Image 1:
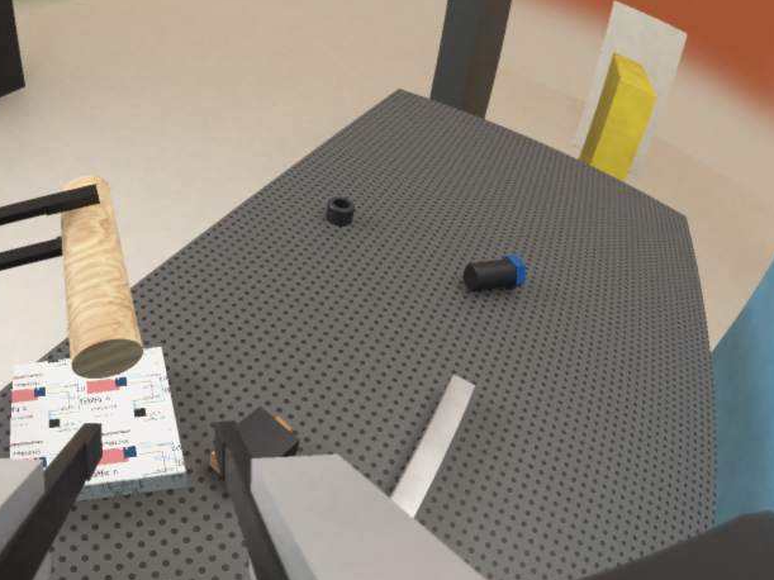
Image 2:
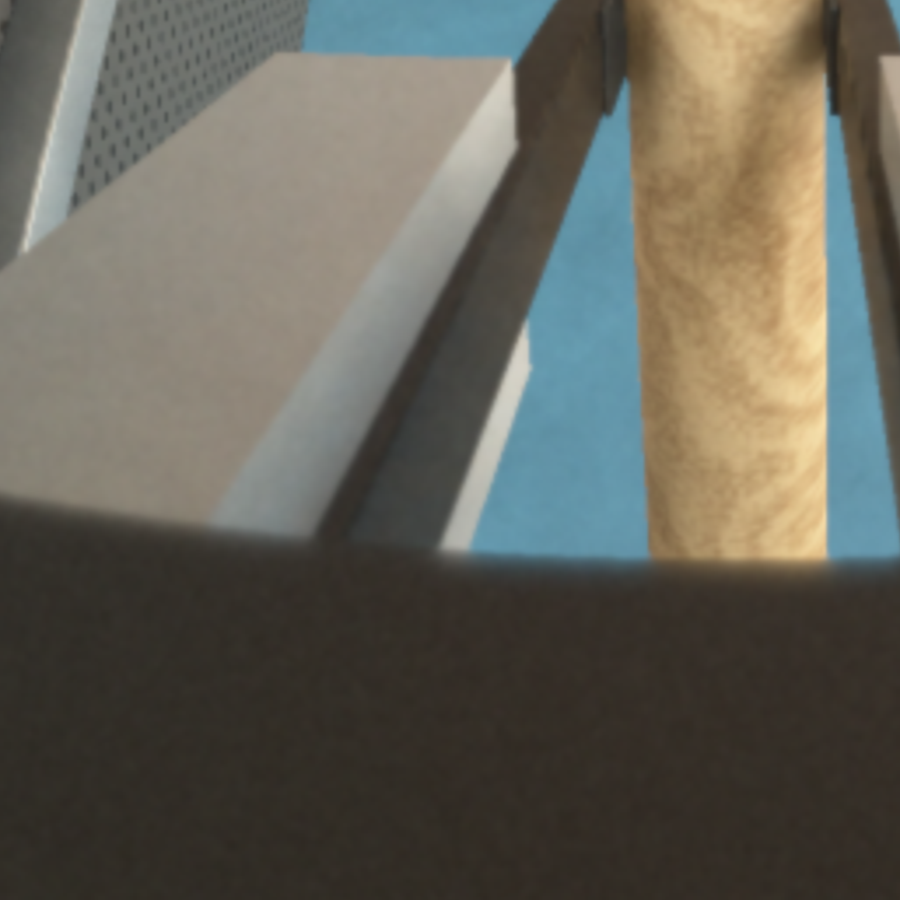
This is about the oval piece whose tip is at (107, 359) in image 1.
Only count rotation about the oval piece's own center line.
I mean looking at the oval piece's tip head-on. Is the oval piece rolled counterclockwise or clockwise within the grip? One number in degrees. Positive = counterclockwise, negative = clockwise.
10
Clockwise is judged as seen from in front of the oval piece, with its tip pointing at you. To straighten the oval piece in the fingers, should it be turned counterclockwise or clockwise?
clockwise
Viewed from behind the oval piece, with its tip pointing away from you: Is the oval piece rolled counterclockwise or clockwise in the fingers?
clockwise
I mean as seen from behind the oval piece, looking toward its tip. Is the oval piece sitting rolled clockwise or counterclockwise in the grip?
clockwise
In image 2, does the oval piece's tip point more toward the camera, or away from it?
away
